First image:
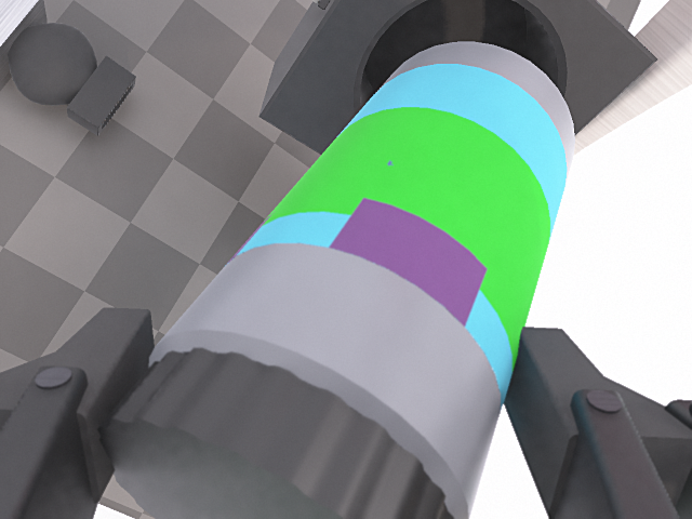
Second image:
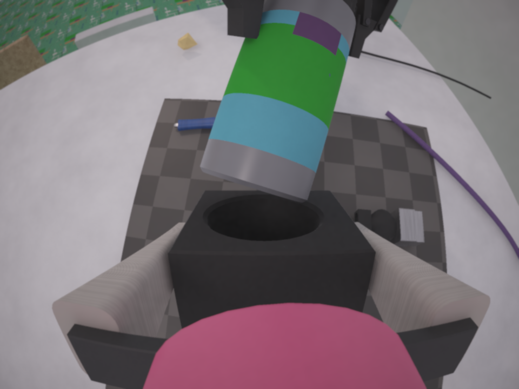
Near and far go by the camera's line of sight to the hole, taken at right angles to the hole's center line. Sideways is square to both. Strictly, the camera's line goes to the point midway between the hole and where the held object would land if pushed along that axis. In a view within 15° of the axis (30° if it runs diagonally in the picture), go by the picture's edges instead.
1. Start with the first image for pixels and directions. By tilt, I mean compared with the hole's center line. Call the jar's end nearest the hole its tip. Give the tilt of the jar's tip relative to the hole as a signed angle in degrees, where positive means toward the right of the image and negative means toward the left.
+22°

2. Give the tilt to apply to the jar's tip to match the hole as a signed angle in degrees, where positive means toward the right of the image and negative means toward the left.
-22°

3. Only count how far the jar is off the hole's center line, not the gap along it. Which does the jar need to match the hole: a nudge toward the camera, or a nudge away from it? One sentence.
It needs a nudge toward the camera.
